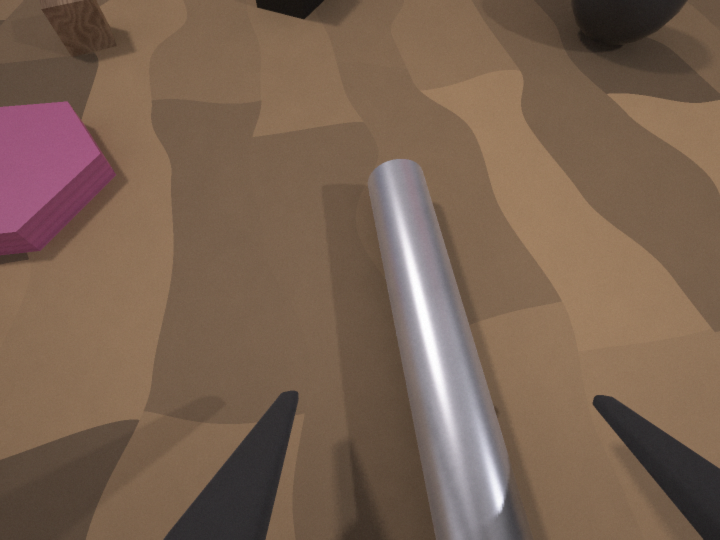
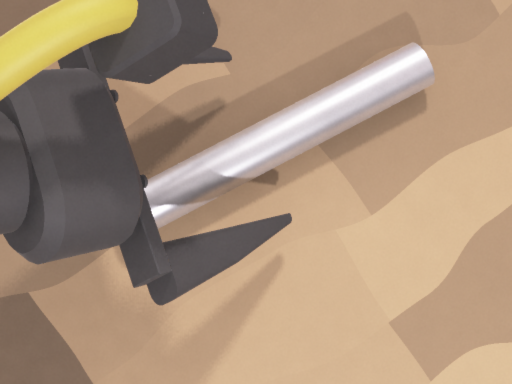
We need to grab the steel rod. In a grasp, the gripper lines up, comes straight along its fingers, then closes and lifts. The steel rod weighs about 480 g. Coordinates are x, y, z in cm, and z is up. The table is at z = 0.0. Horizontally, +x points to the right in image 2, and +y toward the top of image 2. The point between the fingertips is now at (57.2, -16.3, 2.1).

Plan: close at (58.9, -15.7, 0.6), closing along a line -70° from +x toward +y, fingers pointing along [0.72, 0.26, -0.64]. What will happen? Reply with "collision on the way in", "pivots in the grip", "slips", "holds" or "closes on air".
holds
